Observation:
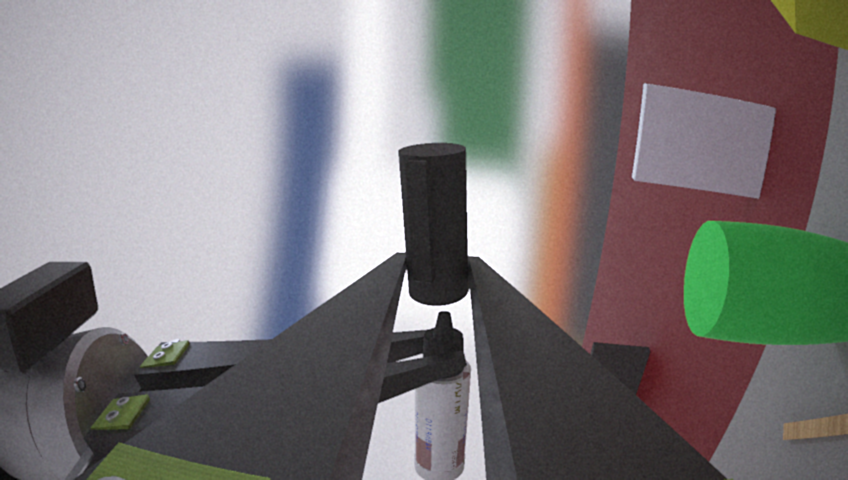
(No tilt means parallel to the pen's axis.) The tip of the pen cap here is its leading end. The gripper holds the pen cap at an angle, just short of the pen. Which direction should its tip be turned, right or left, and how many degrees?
Left, 3 degrees
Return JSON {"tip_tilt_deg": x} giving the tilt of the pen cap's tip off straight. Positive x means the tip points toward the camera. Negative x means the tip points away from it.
{"tip_tilt_deg": -5}
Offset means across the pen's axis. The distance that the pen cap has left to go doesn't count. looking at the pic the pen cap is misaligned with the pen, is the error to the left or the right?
to the left
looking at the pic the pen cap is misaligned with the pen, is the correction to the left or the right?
to the right
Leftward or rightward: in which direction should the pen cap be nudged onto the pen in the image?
Rightward
